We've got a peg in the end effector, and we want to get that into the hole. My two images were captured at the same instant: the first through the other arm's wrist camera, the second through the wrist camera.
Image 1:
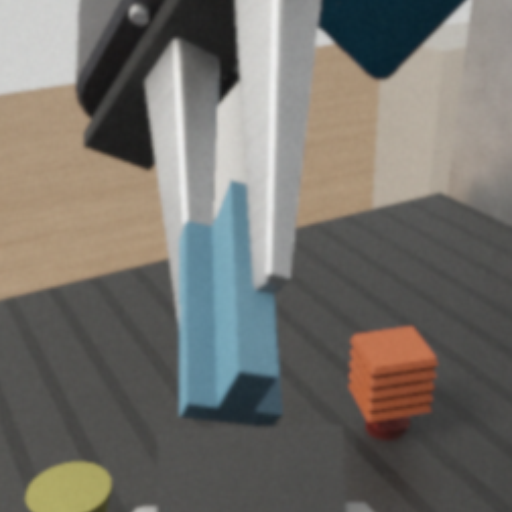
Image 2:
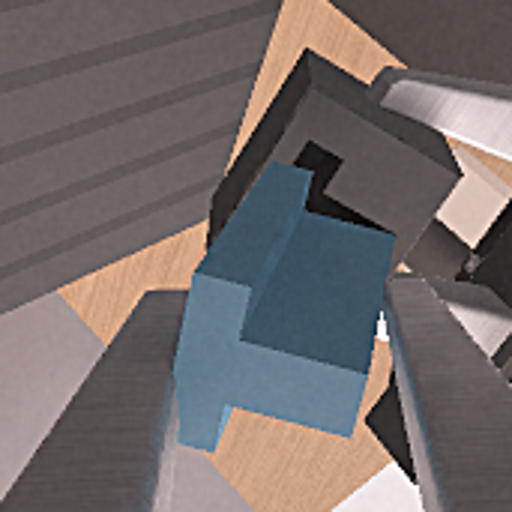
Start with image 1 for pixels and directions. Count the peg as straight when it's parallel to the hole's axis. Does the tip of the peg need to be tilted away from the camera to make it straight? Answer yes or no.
yes

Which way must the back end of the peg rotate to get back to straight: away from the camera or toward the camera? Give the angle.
Toward the camera, 11°

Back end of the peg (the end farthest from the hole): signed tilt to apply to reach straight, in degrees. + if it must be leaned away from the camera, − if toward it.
-11°

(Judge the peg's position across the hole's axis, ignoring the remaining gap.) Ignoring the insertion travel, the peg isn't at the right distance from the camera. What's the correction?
Bring it closer to the camera.
